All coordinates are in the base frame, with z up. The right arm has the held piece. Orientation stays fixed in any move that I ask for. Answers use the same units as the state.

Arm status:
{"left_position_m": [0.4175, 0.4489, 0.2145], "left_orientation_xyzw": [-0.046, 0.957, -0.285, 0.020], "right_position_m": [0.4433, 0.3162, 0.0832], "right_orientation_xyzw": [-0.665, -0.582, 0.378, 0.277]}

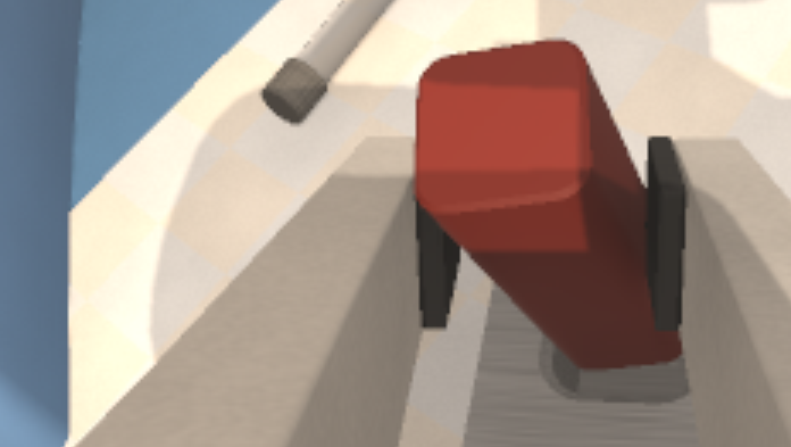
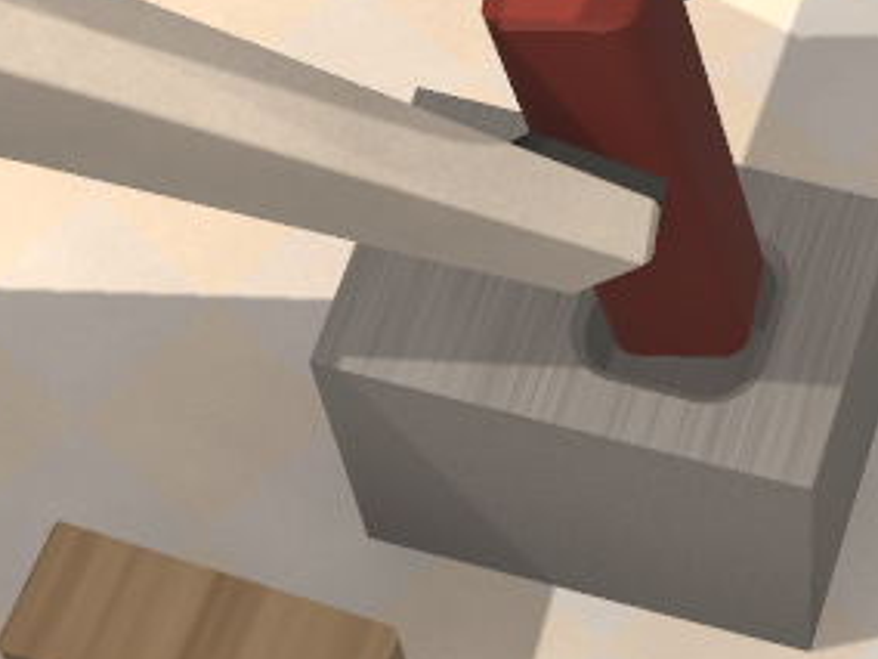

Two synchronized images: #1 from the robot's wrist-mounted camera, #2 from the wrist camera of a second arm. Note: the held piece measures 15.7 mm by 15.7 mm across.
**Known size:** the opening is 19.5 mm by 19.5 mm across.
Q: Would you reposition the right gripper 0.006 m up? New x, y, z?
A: [0.4433, 0.3162, 0.0892]
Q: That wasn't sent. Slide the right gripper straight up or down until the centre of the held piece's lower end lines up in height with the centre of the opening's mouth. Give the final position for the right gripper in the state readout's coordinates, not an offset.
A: [0.4433, 0.3162, 0.0814]
